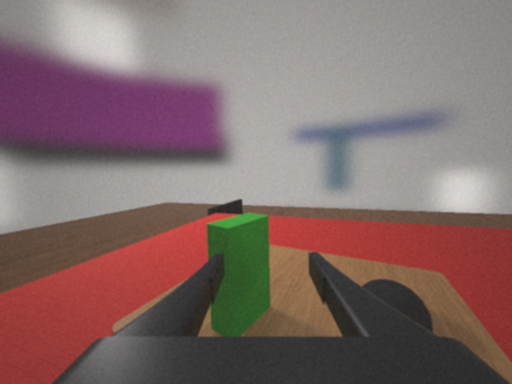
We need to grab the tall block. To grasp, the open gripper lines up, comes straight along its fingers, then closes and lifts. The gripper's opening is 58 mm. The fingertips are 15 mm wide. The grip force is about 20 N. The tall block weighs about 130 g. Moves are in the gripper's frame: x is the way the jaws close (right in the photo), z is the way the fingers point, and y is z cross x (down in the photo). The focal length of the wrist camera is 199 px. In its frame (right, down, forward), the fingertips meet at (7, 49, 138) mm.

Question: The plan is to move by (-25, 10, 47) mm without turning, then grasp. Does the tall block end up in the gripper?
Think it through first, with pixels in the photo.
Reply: Open fingertips: (207, 251) and (269, 250)
Their height above the table: 69 mm
Way in: clear.
The fingers overlap it by 28 mm from their tips.
Width at the pads: 40 mm
Once gripped, the pads press on it about 5° from head-on.
Weight: about 130 g
Center of mass: (241, 269)
The pads can hold that.
Answer: Yes.
